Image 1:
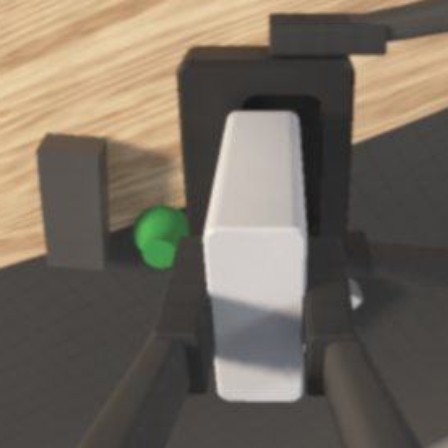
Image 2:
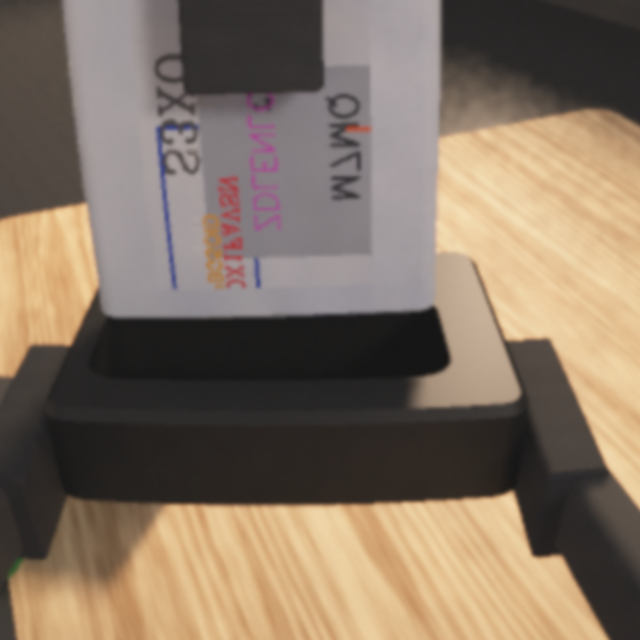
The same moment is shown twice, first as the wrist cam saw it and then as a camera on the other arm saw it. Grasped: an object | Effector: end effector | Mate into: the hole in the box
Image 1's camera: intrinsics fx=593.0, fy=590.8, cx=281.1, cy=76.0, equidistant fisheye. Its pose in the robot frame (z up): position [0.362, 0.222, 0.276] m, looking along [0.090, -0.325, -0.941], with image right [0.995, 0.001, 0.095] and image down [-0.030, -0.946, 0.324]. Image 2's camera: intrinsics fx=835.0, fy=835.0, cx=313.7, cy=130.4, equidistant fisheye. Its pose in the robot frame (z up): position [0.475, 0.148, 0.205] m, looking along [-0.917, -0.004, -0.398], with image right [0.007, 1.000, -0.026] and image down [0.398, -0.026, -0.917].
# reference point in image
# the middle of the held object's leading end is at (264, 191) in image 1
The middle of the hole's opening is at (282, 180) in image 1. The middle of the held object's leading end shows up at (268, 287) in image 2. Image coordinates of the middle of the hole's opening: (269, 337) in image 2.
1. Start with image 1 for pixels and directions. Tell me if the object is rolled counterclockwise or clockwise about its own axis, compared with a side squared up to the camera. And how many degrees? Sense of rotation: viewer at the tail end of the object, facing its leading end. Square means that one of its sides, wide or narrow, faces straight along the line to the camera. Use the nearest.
3.2° counterclockwise
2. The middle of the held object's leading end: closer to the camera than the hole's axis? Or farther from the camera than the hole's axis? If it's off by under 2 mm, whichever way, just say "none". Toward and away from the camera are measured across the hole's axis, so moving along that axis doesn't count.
none
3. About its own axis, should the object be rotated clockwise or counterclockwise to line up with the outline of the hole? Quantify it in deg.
0.1° clockwise
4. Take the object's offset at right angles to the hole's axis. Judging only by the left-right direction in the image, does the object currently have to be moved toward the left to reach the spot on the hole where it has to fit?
No
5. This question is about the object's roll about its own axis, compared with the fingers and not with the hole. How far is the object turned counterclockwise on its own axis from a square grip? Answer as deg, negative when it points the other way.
0.0
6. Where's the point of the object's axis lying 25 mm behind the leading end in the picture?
(261, 243)
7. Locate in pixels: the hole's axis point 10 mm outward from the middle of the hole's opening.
(282, 198)
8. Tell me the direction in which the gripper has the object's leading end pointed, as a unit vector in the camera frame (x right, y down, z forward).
[0.00, -0.33, 0.94]
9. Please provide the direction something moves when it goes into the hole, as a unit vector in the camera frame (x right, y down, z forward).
[0.00, -0.32, 0.95]
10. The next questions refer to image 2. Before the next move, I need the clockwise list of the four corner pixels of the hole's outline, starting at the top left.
(113, 300), (434, 296), (456, 375), (81, 377)
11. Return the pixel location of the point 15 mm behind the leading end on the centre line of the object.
(263, 195)
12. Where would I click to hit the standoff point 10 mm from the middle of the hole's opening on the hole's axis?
(266, 278)
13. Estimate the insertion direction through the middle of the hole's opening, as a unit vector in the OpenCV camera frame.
[0.02, 0.95, 0.31]
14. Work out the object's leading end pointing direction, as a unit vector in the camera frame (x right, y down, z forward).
[0.03, 0.95, 0.31]
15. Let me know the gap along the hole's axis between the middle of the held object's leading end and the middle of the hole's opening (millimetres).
5.8
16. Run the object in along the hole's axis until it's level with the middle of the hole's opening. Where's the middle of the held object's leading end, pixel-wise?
(270, 320)
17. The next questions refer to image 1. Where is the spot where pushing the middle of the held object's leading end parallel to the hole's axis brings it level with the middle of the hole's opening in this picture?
(264, 181)
